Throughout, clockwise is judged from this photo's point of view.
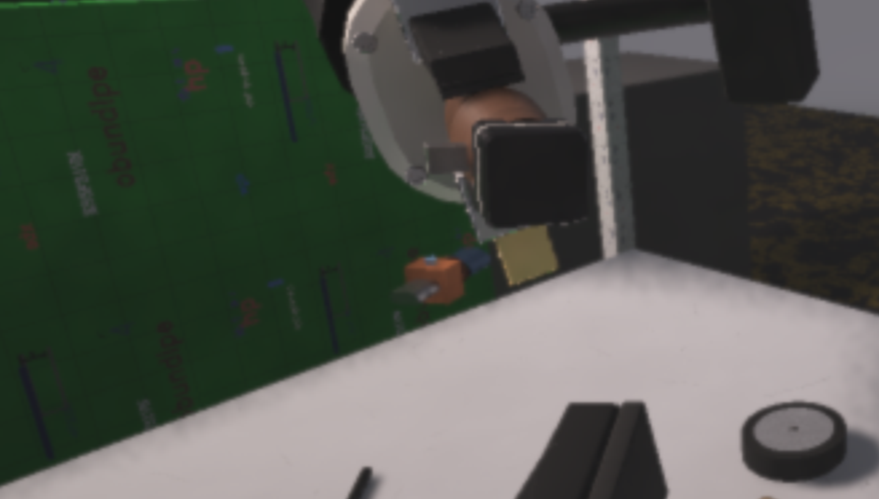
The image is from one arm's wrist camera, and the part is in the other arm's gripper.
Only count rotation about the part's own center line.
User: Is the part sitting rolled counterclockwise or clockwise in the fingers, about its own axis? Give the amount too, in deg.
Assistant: 15 degrees clockwise

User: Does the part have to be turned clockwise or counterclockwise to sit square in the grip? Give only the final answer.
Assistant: counterclockwise
